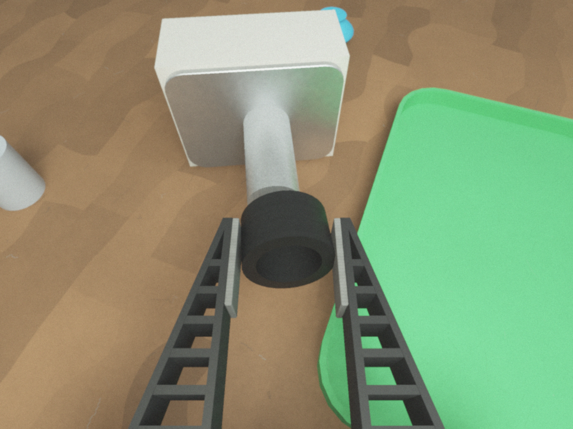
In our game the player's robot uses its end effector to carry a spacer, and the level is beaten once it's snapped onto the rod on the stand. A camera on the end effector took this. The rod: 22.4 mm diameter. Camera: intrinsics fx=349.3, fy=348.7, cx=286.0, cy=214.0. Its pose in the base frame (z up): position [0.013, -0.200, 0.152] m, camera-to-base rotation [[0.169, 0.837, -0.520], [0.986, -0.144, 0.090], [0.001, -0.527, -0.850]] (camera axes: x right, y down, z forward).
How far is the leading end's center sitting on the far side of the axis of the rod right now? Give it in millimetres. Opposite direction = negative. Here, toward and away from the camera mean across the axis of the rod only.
-0.7

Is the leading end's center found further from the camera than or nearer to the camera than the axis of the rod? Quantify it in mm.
0.7 mm nearer

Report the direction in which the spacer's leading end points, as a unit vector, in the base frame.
[-0.99, 0.07, -0.15]

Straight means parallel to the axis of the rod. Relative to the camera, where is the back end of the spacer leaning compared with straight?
Toward the camera

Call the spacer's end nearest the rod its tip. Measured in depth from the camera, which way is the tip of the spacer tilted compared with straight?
Away from the camera

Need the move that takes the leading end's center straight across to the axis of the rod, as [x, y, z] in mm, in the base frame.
[-0.2, -3.0, -0.8]

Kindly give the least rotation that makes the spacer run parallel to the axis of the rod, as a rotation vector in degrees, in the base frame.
[1, 9, 0]
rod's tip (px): (274, 201)
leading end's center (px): (283, 219)
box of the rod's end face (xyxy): [247, 185, 300, 216]
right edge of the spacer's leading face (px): (325, 215)
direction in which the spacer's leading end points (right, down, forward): [-0.10, -0.75, 0.65]
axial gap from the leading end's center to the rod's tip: 9.5 mm
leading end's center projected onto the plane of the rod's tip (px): (281, 200)
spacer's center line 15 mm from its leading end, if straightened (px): (287, 253)
